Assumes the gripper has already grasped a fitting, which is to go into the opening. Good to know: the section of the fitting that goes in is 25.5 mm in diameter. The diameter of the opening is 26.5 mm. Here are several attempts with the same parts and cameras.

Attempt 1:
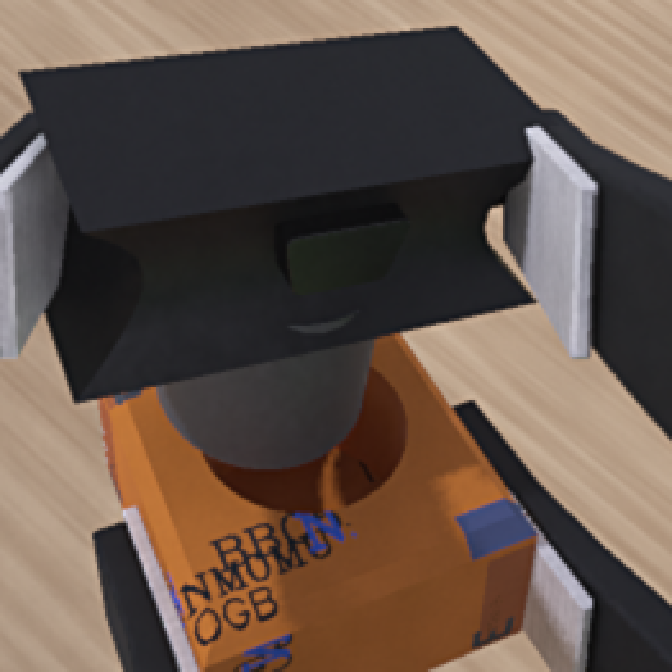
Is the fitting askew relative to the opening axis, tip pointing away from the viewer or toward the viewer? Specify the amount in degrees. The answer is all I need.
1° toward
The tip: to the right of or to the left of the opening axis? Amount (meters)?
0.0054 m left
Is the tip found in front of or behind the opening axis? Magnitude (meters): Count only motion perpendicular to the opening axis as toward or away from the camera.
0.0002 m behind
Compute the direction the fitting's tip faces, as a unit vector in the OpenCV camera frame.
[-0.12, 0.85, 0.51]

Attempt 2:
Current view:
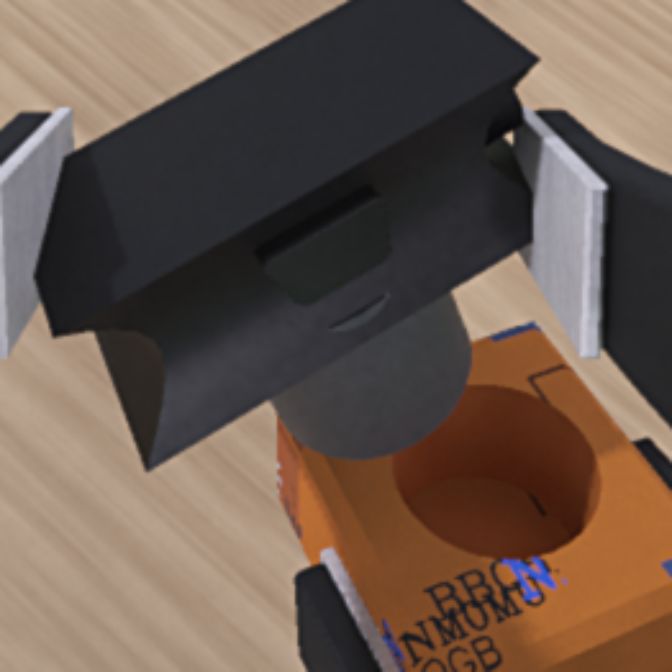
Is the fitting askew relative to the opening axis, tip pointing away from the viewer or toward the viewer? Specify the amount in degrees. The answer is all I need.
5° away
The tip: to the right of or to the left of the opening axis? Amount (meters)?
0.0161 m left
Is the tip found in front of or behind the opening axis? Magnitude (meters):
0.0007 m behind
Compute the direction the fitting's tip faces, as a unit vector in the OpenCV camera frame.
[0.34, 0.77, 0.53]

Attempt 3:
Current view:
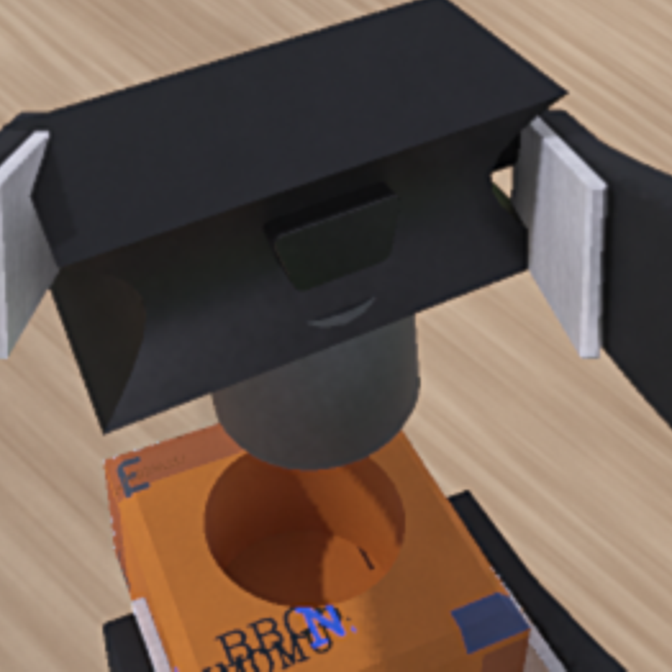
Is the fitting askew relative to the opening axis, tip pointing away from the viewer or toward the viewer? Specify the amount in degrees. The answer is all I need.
0°
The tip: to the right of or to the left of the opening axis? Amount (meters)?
0.0015 m right
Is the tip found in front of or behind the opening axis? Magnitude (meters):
0.0016 m behind
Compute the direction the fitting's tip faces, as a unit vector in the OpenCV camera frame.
[0.11, 0.86, 0.50]

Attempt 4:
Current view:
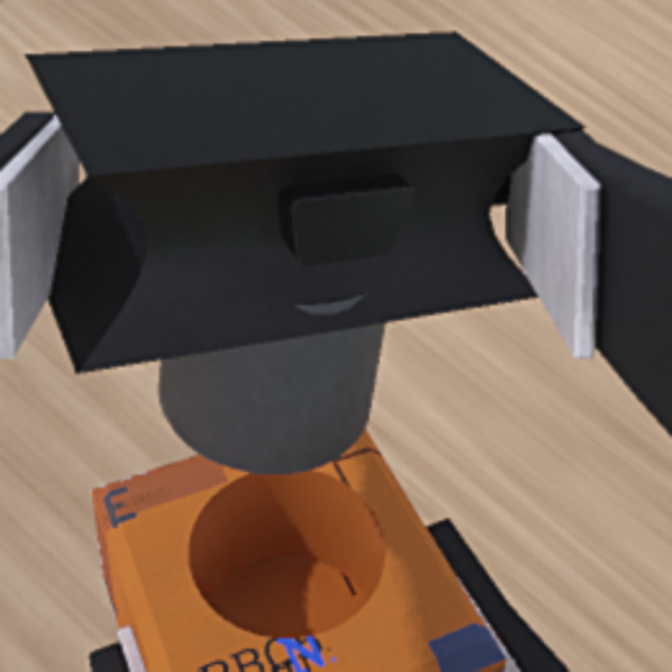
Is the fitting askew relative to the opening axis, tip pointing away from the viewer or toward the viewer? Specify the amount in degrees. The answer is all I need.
8° toward
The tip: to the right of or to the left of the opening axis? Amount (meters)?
0.0027 m left
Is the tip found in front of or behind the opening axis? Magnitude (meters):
0.0019 m in front
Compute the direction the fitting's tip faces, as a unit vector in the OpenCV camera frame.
[-0.11, 0.92, 0.38]

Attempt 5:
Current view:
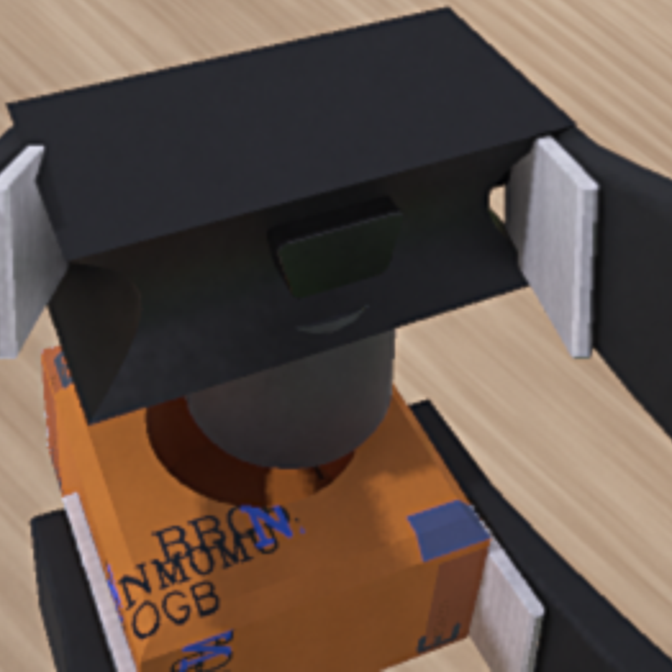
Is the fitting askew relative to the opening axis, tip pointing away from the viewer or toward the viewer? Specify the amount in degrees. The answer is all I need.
0°
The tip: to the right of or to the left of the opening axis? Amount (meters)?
0.0040 m right
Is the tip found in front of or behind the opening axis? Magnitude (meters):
0.0034 m behind
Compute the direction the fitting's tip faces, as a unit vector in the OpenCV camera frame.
[0.01, 0.85, 0.53]

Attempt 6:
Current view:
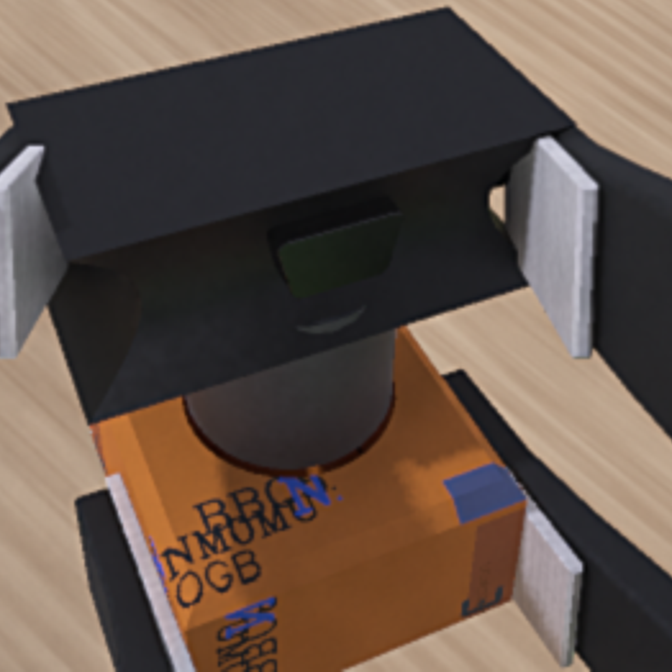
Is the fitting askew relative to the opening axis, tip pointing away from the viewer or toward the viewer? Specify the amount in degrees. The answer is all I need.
0°
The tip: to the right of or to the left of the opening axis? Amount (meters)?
0.0000 m
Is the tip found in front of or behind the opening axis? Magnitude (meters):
0.0000 m
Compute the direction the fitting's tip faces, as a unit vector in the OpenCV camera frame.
[0.01, 0.85, 0.53]

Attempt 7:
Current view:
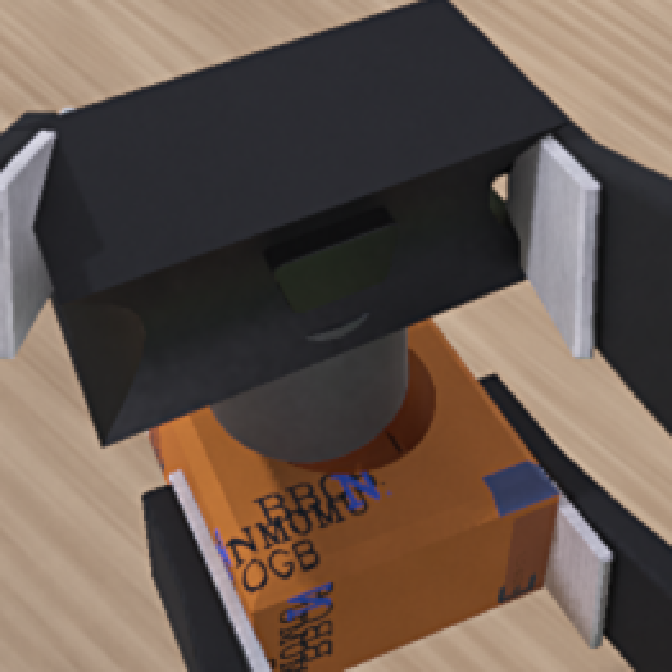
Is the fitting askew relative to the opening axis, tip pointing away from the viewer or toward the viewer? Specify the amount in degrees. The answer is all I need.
5° away
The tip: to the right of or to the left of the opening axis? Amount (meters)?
0.0039 m left
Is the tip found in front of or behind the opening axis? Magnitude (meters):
0.0061 m in front
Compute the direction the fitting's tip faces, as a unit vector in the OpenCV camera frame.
[0.08, 0.80, 0.59]

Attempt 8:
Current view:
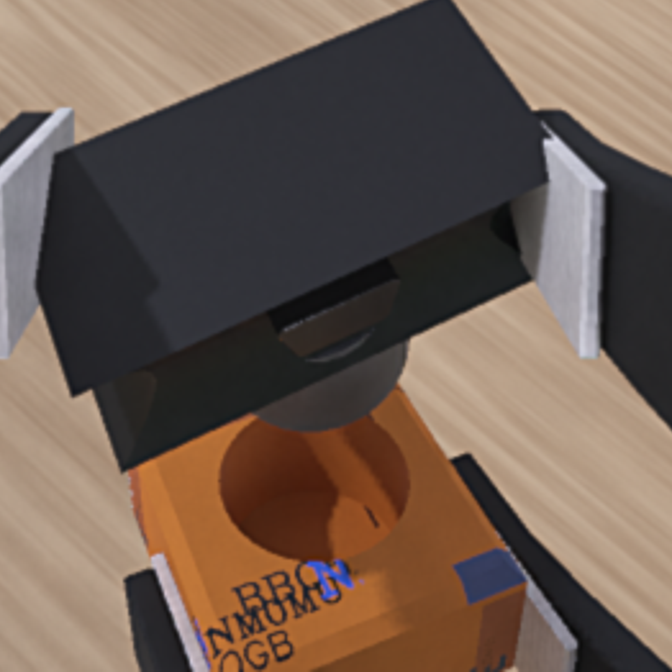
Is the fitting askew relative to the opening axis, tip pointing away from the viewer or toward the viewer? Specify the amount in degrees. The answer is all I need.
21° away
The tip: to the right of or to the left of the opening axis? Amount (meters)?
0.0004 m left
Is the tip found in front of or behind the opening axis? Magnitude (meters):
0.0042 m behind
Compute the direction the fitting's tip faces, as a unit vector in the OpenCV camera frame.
[0.10, 0.61, 0.79]
